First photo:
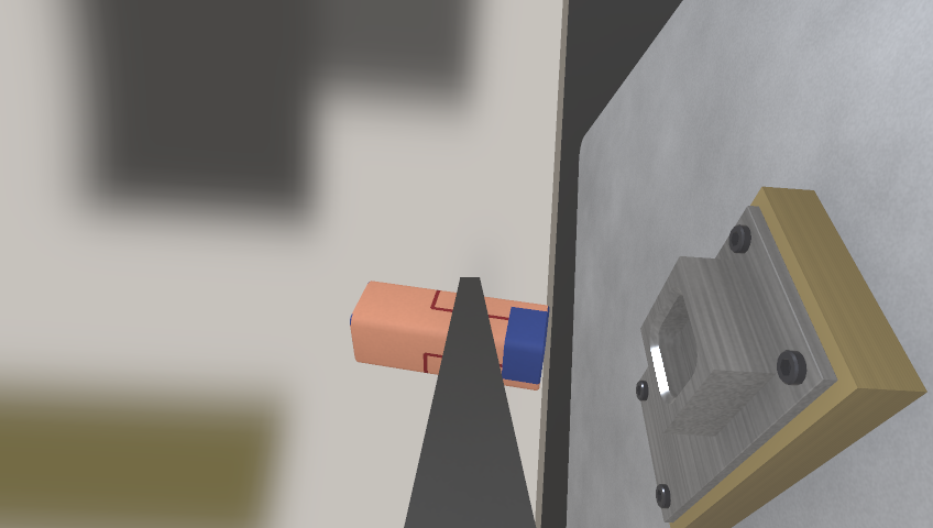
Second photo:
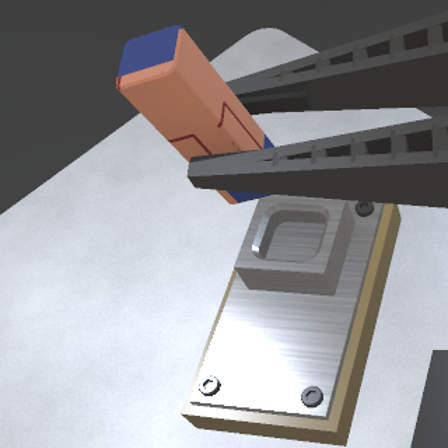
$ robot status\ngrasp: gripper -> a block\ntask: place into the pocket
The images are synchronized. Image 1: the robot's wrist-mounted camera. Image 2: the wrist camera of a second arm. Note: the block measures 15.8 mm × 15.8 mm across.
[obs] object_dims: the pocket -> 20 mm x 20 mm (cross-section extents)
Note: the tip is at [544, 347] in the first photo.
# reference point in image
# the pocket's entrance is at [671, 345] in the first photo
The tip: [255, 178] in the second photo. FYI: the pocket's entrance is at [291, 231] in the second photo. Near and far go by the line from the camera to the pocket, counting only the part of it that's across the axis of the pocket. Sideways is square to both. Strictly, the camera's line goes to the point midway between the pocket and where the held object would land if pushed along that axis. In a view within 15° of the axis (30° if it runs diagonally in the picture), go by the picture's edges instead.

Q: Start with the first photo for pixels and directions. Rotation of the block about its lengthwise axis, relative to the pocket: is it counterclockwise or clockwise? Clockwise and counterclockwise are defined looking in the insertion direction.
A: Counterclockwise
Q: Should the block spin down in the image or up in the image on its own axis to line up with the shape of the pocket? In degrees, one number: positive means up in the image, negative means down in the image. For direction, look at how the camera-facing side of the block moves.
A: -11
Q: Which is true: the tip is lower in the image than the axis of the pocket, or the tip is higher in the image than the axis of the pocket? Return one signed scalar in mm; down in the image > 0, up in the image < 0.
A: 2.3
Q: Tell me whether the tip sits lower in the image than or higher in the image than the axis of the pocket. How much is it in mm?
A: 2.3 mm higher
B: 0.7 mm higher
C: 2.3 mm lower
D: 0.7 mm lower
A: C
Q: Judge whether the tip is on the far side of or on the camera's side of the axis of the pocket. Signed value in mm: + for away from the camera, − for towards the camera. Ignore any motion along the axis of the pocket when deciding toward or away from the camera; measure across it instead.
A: 3.4
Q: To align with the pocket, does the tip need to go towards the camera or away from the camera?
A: Towards
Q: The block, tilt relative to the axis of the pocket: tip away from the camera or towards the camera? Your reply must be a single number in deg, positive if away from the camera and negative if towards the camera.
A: -10
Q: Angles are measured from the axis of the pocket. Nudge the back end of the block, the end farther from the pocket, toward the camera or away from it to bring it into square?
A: Toward the camera
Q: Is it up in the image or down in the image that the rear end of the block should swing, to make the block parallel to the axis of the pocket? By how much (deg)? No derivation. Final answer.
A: 5 deg down
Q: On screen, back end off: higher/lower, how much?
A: Higher, 5°
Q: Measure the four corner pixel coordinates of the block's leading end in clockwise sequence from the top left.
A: [550, 304], [545, 348], [538, 391], [543, 347]
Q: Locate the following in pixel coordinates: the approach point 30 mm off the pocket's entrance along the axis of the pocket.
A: [546, 338]
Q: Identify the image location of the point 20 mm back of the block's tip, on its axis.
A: [463, 335]
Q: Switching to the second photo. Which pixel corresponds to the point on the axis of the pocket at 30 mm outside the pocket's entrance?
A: [258, 167]
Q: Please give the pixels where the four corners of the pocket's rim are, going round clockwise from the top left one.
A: [270, 206], [327, 209], [312, 258], [253, 254]
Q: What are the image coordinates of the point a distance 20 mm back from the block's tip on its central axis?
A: [214, 131]
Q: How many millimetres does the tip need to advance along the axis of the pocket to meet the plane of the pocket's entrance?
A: 29.7 mm
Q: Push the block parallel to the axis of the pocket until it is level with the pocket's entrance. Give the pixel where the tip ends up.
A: [287, 242]
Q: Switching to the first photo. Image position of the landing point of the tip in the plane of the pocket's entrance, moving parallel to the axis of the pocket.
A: [665, 355]
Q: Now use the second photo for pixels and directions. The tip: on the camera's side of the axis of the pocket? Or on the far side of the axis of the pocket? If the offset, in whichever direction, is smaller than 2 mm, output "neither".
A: Camera's side
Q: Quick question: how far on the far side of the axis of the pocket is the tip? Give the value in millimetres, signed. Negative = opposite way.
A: -3.3
